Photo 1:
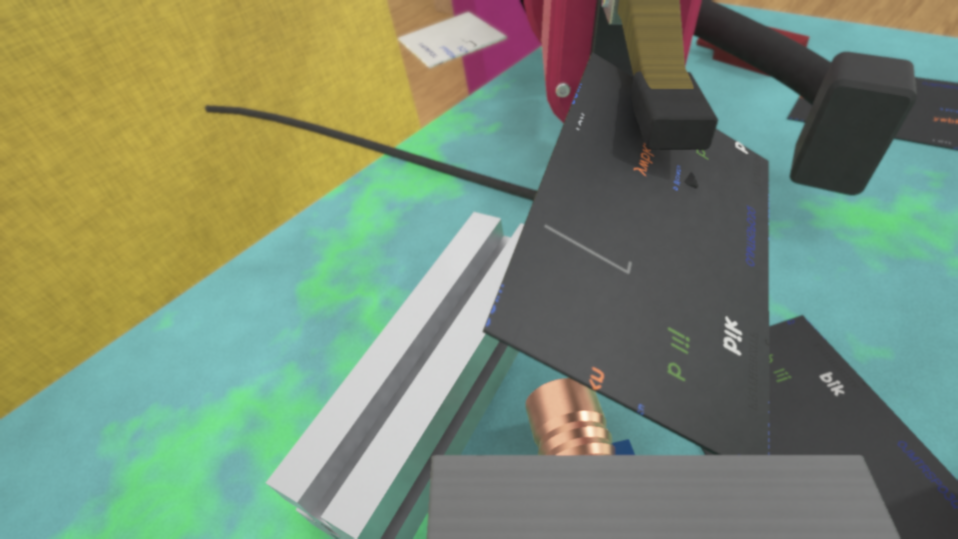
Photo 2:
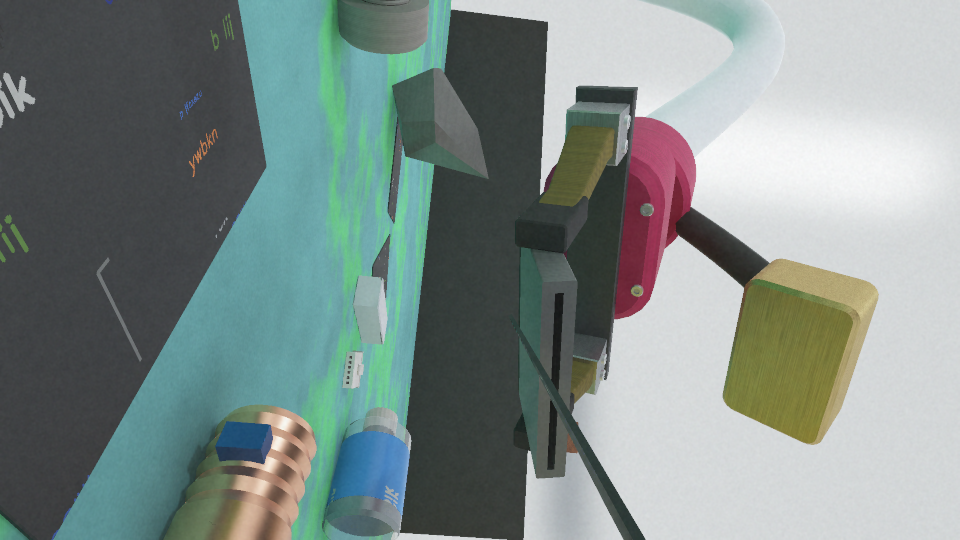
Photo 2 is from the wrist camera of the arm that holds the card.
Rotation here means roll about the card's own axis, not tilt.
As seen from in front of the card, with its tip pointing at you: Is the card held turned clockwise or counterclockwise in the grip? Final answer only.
clockwise

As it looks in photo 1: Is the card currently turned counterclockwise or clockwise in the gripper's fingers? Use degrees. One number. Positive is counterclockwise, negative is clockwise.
-27

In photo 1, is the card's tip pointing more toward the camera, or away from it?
toward
